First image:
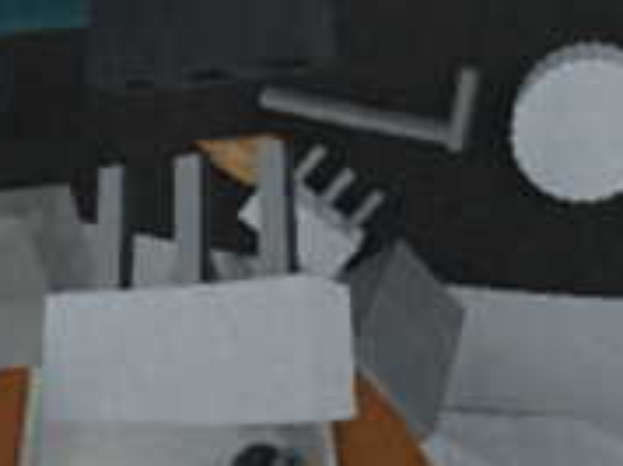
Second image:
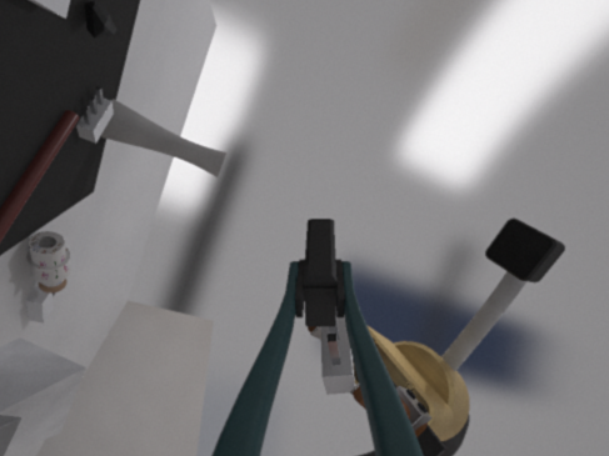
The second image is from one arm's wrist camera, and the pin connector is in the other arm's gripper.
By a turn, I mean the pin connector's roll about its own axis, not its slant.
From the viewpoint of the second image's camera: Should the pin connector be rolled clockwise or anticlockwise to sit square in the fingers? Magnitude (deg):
30 degrees anticlockwise

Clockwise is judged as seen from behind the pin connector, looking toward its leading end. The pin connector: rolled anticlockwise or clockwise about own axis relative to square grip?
Anticlockwise

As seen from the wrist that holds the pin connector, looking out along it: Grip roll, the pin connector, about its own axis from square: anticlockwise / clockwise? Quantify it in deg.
30 degrees anticlockwise

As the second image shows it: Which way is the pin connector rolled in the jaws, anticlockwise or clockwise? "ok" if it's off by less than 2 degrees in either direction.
Clockwise
